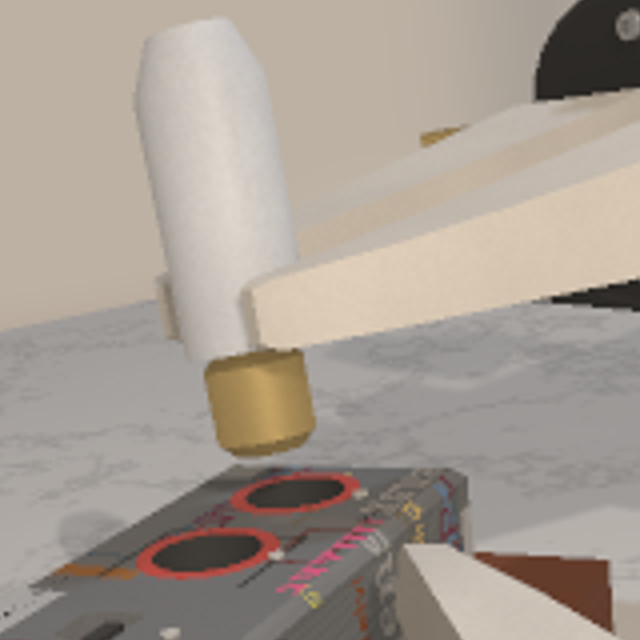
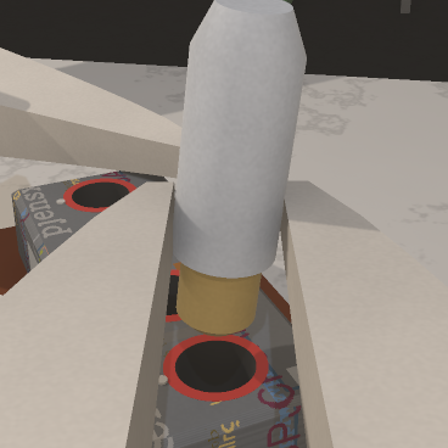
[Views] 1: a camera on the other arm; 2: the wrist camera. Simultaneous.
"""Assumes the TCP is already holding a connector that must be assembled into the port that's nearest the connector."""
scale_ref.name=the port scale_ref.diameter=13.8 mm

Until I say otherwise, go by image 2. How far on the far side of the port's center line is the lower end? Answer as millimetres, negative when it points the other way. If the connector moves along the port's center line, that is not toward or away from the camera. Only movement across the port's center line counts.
3

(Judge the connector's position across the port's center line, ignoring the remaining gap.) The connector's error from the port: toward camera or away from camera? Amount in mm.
Away from camera, 3 mm.

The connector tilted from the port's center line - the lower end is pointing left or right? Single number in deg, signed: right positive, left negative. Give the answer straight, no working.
-7

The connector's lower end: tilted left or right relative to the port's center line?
left

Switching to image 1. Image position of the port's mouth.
x=295, y=492

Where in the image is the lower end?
x=270, y=449

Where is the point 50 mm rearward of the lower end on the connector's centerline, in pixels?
x=194, y=69

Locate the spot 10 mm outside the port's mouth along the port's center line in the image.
x=285, y=422

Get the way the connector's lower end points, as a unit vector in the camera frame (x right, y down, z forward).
[0.21, 0.96, 0.18]

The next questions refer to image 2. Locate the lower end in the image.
x=214, y=319

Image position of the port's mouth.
x=215, y=365

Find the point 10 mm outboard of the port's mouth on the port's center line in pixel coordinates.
x=215, y=316

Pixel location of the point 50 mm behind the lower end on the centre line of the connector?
x=250, y=34

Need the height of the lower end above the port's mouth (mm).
7 mm

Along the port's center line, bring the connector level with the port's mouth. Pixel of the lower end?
x=215, y=353

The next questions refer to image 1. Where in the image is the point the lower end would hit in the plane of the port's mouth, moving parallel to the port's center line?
x=276, y=499
